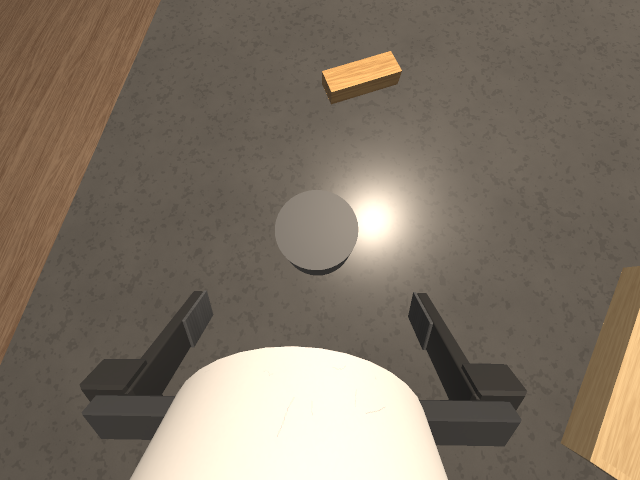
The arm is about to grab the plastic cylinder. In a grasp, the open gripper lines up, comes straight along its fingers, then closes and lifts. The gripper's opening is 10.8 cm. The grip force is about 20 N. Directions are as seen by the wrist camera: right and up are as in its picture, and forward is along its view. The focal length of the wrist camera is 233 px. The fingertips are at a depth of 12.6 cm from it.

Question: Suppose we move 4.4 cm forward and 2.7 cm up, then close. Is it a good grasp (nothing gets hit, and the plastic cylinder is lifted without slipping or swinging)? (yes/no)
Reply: no

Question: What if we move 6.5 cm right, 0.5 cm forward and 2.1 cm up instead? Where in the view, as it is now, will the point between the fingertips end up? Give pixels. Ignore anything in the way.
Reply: (426, 264)

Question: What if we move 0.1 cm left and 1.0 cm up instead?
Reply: (308, 285)
